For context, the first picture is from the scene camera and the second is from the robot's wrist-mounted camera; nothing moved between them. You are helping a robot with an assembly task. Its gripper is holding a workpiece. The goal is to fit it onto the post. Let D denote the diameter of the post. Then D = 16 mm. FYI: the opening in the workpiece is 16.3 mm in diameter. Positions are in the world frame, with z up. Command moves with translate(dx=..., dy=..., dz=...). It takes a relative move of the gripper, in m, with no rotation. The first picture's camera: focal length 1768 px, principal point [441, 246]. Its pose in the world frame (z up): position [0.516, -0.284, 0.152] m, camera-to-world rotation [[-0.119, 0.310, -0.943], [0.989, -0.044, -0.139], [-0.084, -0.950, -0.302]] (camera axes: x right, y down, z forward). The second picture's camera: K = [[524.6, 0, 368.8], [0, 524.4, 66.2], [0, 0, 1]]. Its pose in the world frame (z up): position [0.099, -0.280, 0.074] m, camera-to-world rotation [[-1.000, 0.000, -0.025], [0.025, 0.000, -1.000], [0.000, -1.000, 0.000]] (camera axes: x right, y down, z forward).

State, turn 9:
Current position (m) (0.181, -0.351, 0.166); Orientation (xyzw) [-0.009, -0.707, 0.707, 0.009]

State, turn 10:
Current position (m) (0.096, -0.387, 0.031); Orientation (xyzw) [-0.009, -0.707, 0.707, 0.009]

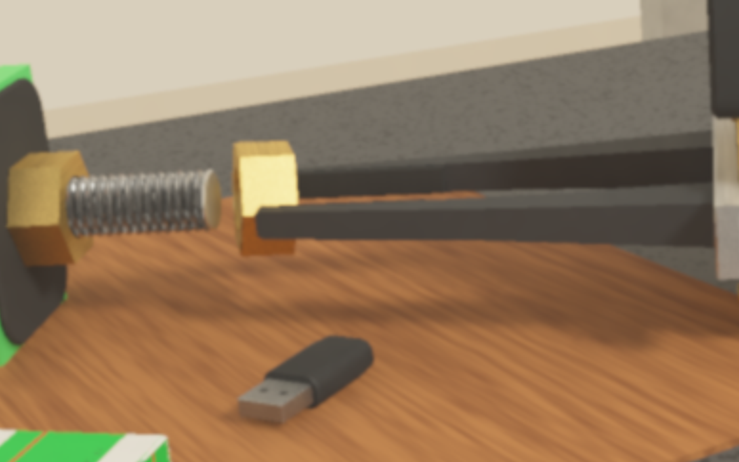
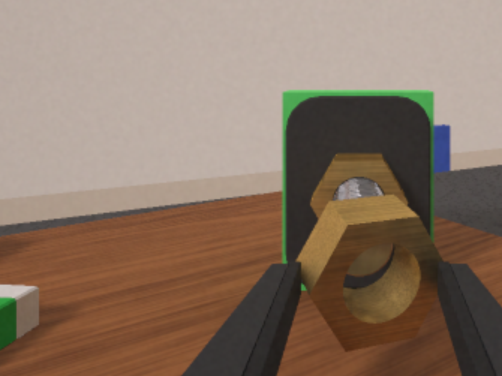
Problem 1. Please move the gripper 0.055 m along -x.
translate(dx=-0.055, dy=0.000, dz=0.000)

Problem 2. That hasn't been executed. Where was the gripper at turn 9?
(0.181, -0.351, 0.166)

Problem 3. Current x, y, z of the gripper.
(0.096, -0.387, 0.031)

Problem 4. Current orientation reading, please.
[-0.009, -0.707, 0.707, 0.009]
